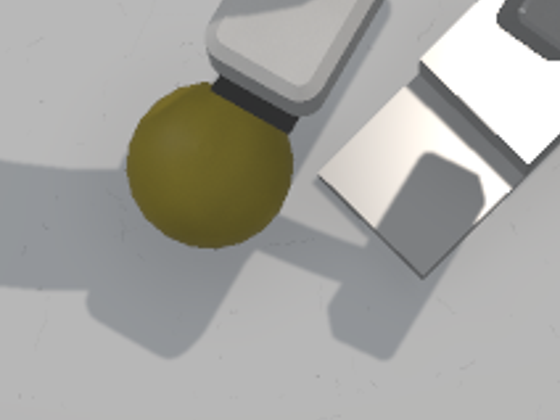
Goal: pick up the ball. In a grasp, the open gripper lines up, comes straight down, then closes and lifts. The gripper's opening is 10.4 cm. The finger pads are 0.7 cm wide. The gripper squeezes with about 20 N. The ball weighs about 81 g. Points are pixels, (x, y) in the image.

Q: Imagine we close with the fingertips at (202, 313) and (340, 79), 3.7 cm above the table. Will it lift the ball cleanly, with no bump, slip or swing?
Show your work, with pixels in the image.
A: Way in: clear.
The fingers overlap it by 1.6 cm from their tips.
They meet a corner or a slope.
That's too steep for friction to hold.
Answer: No.
